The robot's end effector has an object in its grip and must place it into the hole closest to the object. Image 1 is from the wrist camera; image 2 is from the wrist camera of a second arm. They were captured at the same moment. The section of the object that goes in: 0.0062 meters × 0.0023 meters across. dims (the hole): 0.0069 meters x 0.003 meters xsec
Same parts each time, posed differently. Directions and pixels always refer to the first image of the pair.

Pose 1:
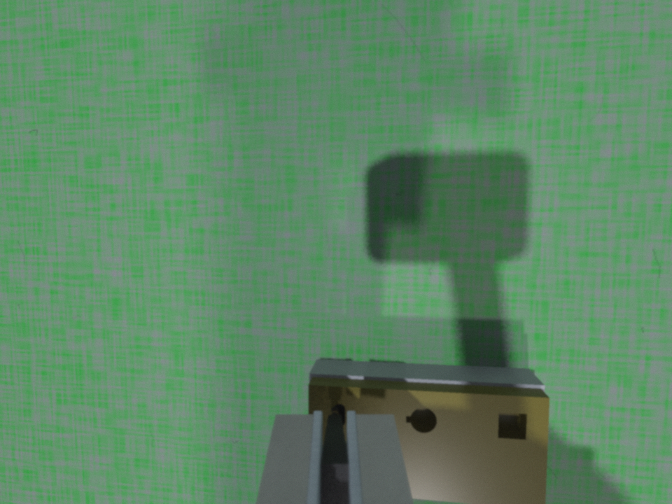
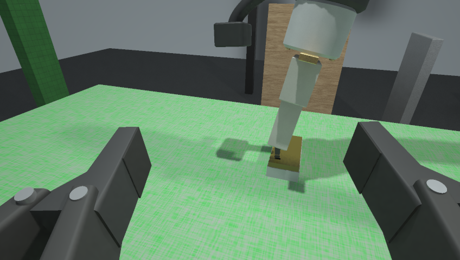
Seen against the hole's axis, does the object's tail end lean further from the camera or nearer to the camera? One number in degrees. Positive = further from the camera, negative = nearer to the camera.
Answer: -5
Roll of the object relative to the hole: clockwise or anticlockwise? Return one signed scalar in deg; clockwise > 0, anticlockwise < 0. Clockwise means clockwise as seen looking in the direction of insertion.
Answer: 0
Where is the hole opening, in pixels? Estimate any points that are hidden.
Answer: (339, 415)
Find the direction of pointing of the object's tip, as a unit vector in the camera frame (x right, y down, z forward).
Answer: [0.00, -0.02, 1.00]

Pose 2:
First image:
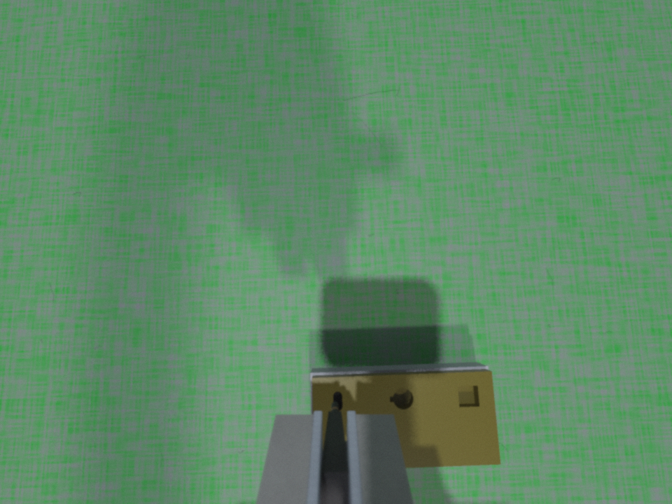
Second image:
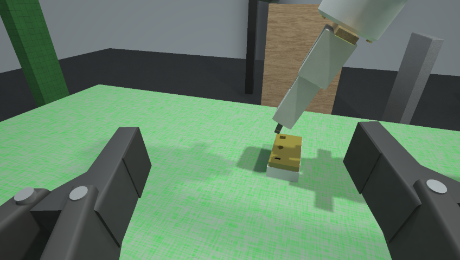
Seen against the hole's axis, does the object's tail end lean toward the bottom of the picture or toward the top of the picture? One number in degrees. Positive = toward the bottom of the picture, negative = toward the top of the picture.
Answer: 15
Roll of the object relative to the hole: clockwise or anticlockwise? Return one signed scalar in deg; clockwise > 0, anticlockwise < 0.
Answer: 2
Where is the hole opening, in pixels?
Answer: (337, 401)
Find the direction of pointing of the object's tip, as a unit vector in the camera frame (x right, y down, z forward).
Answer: [0.00, -0.11, 0.99]
